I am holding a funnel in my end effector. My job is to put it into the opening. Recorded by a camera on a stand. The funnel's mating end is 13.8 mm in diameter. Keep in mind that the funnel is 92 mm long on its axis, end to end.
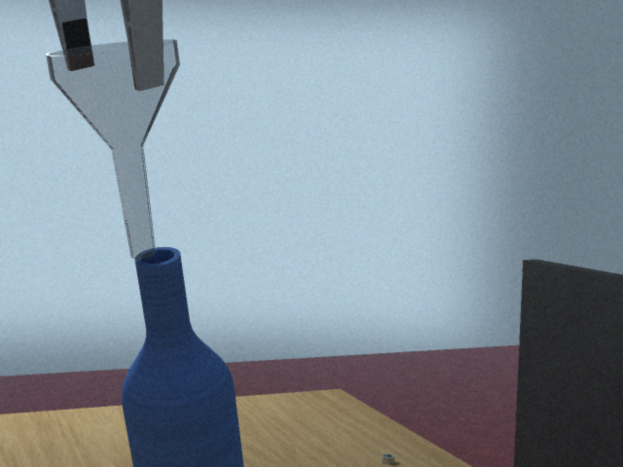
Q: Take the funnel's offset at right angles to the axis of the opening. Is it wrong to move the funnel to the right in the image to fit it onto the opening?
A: No

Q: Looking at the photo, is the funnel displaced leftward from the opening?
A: Yes

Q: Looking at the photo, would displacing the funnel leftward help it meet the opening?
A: No

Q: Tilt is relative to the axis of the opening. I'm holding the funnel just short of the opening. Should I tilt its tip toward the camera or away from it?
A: Away from the camera.

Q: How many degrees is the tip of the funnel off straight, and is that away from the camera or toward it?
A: 7°, toward the camera

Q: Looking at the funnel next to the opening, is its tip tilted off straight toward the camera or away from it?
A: Its tip is tilted off toward the camera.
